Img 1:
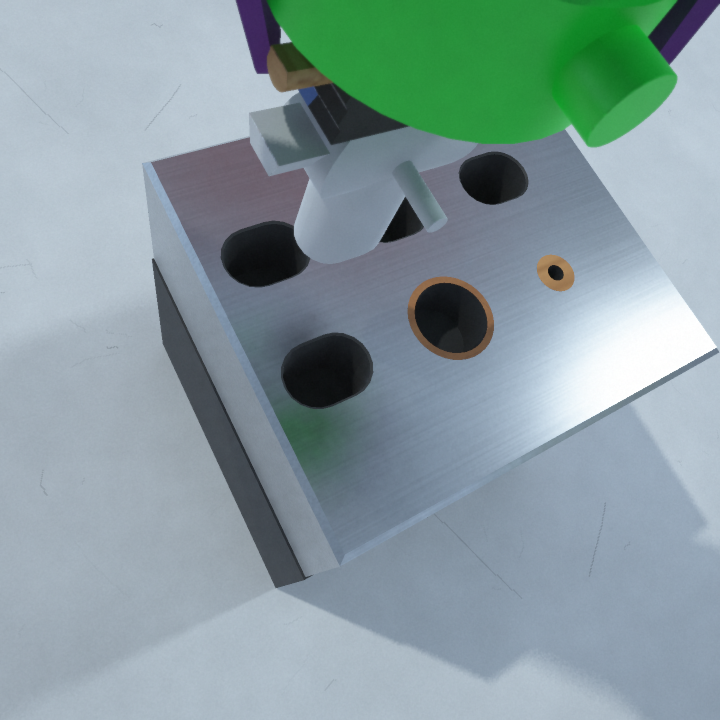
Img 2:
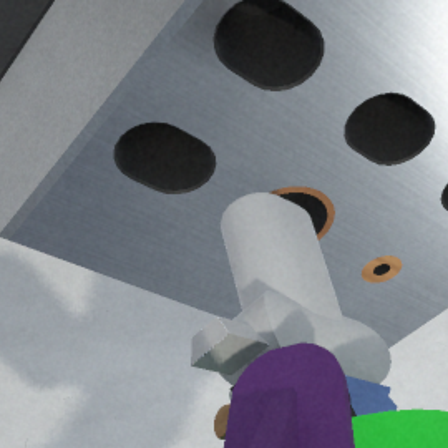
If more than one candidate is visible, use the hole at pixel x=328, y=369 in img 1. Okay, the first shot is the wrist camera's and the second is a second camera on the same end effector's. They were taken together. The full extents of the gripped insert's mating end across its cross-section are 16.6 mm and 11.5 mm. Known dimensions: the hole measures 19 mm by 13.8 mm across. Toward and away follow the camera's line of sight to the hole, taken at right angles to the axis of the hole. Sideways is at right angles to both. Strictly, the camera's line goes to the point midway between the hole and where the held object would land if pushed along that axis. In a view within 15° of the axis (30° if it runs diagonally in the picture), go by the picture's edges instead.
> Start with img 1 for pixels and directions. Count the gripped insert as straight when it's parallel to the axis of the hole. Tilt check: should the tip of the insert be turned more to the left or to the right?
right

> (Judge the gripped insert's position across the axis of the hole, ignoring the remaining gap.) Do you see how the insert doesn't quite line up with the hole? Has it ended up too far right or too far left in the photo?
It's ended up too far left.

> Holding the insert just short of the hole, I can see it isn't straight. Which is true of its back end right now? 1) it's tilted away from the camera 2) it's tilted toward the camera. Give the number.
1

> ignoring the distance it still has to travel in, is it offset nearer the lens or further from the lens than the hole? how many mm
further from the lens, 14.0 mm
